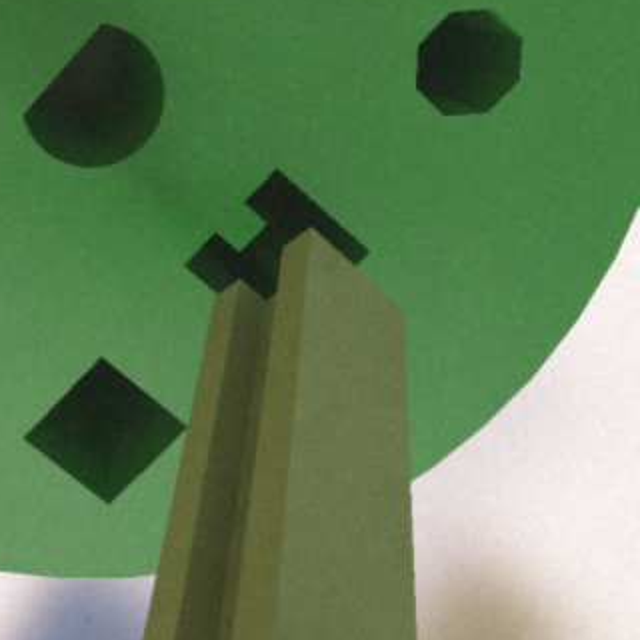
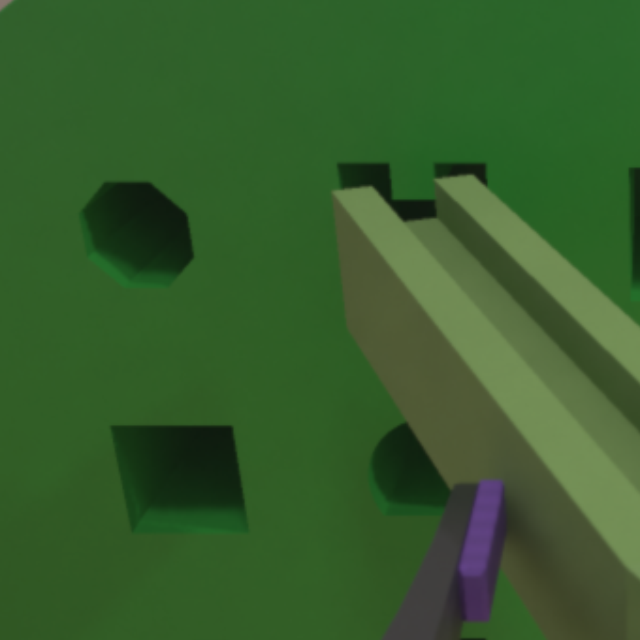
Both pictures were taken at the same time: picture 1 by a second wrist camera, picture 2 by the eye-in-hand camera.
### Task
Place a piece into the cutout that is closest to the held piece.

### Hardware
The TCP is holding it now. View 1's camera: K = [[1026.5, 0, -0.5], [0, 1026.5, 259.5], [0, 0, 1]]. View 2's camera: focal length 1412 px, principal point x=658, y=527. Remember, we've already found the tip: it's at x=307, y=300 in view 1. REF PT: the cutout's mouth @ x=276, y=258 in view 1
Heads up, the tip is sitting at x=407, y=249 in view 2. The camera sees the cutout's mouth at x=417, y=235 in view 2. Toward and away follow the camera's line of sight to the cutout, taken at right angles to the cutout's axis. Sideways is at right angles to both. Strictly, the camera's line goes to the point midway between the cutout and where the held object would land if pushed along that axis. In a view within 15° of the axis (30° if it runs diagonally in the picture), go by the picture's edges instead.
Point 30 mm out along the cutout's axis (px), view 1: x=338, y=331
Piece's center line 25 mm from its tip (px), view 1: x=296, y=418
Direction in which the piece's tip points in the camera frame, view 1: [0.29, -0.55, 0.79]
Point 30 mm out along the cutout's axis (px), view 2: x=380, y=310
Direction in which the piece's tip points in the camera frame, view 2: [-0.40, -0.47, 0.79]
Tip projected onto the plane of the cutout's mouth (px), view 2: x=422, y=220
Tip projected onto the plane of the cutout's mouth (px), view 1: x=283, y=271

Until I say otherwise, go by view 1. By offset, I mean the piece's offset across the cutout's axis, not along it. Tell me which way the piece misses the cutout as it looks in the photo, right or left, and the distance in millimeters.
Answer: Right, 1.1 millimeters

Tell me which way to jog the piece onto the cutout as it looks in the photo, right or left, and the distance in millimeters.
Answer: Left, 1.1 millimeters

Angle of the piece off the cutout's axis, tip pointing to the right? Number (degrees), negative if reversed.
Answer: 17

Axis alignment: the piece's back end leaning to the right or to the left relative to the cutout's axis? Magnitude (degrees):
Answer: Left, 17°

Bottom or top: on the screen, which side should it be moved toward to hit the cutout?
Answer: top

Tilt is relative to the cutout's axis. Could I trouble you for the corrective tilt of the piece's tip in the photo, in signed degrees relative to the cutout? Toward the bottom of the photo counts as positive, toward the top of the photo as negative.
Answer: +16°

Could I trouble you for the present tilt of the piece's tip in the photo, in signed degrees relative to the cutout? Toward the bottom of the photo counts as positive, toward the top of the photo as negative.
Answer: -16°

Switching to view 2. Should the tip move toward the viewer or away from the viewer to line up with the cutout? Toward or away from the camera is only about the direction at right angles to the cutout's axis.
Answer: Away

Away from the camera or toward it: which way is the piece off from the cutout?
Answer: toward
